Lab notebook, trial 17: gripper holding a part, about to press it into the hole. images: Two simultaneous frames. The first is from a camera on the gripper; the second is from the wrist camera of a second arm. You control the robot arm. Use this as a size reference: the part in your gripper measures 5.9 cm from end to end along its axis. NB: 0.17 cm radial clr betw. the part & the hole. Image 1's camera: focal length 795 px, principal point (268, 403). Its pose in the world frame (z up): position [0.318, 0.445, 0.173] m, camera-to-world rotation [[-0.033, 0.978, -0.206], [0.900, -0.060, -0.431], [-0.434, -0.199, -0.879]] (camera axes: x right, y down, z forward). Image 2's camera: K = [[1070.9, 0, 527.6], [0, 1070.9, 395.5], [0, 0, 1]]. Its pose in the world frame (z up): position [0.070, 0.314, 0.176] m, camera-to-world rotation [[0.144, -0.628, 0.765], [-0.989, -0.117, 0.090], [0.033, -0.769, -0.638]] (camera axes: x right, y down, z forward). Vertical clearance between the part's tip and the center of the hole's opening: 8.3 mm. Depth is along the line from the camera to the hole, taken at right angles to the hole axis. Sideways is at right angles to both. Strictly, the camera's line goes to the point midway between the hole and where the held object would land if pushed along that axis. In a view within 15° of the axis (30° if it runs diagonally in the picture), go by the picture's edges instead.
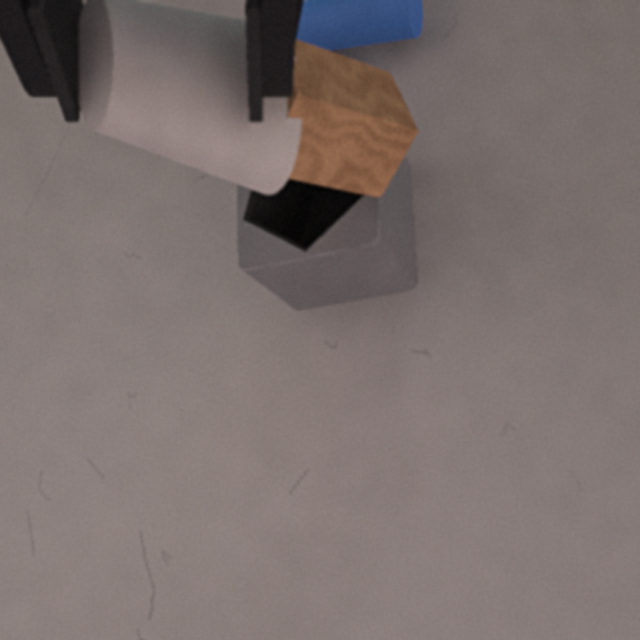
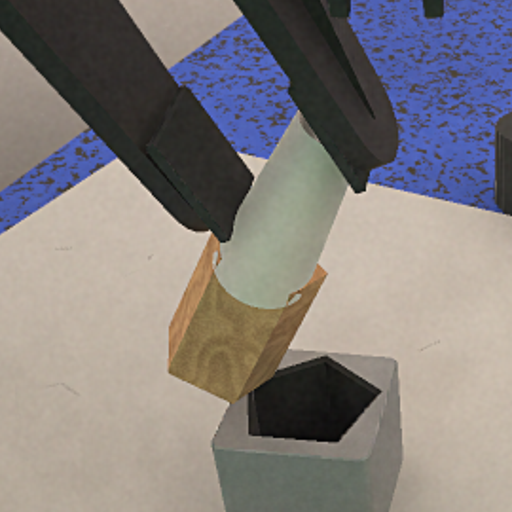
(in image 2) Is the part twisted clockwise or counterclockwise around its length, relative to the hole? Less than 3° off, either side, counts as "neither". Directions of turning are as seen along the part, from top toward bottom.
neither

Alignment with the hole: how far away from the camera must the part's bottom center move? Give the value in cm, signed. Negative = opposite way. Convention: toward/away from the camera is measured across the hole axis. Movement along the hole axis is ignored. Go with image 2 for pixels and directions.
-0.58

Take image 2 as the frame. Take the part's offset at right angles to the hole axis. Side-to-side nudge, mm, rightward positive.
17.8 mm

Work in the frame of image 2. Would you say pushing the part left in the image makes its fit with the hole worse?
Yes
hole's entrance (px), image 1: (303, 184)
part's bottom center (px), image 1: (374, 138)
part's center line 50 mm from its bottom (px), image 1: (148, 76)
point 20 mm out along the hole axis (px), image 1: (263, 138)
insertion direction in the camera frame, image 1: [0.43, 0.20, 0.88]
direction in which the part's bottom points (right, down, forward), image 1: [0.80, 0.00, 0.60]
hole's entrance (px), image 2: (308, 399)
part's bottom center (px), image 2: (214, 364)
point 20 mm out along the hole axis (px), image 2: (298, 323)
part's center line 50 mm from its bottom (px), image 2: (312, 166)
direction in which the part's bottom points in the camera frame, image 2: [-0.50, 0.72, 0.48]
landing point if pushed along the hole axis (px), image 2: (220, 395)
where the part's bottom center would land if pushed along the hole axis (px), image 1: (387, 158)
